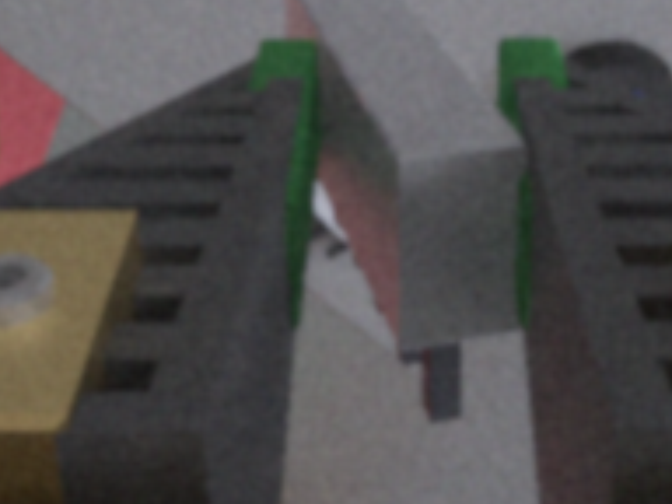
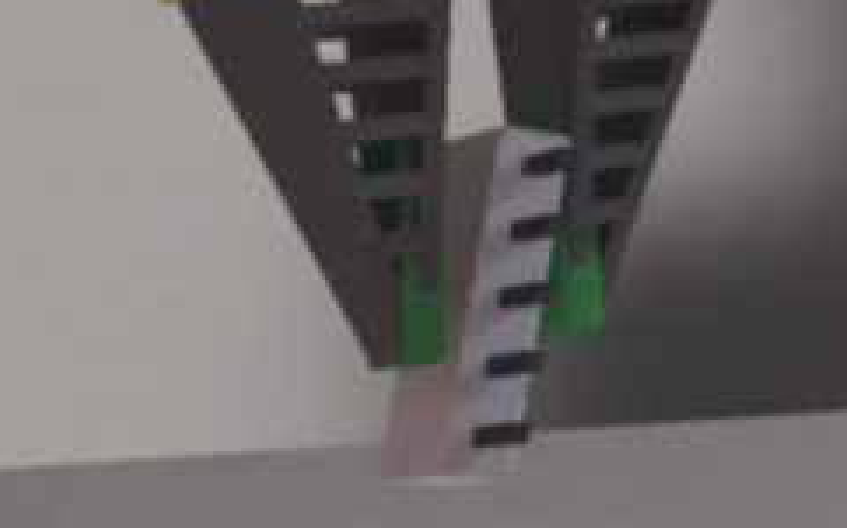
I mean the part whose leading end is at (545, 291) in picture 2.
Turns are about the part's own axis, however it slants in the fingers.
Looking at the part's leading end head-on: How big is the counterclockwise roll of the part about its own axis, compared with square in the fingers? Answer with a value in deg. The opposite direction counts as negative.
-15
